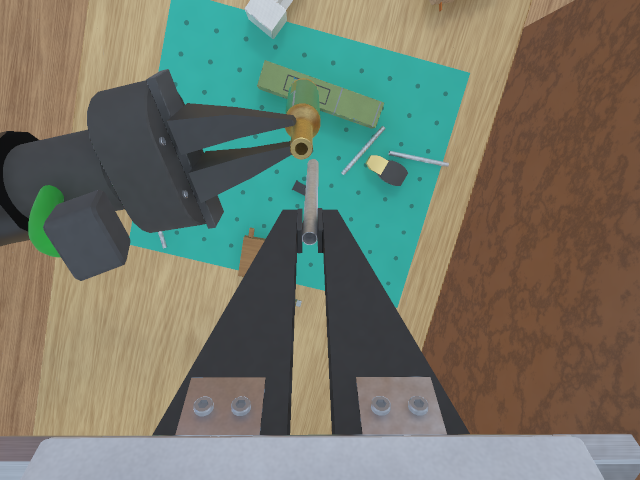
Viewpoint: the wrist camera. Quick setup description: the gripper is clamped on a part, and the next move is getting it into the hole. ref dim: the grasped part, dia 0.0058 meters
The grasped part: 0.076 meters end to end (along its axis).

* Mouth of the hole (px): (301, 148)
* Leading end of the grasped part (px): (313, 164)
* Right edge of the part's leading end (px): (318, 164)
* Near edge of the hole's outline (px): (301, 142)
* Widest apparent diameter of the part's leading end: 11 px
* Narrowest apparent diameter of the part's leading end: 10 px
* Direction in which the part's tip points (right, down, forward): [0.03, -0.51, 0.86]
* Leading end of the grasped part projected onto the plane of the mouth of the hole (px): (312, 157)
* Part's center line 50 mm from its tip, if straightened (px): (314, 210)
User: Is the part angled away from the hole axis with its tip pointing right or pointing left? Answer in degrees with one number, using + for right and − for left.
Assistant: 1
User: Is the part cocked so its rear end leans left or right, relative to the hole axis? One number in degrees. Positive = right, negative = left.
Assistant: -1
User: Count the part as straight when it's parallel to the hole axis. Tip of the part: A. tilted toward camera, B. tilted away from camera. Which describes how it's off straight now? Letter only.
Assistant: B
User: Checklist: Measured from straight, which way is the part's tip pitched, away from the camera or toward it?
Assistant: The tip is pitched 2° away from the camera.
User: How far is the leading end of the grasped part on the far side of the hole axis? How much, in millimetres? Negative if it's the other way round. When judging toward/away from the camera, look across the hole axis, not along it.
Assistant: 4.7
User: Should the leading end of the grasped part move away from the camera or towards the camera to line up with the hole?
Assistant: Towards
